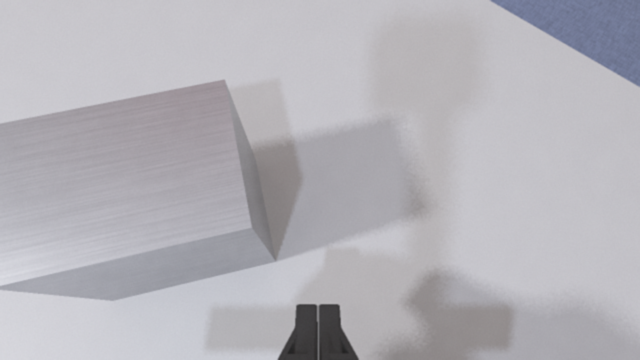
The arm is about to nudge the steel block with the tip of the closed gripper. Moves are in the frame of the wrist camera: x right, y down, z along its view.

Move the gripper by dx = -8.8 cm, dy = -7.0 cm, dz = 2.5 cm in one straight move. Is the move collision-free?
No

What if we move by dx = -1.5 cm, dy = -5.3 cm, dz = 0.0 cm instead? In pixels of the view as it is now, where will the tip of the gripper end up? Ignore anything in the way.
(275, 173)

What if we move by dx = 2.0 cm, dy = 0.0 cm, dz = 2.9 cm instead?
(363, 296)

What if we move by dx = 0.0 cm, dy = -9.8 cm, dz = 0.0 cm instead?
(318, 49)

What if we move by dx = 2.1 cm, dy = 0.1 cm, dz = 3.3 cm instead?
(364, 296)

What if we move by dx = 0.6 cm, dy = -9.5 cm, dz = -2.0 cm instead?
(338, 37)

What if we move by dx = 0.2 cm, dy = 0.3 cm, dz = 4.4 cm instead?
(321, 293)
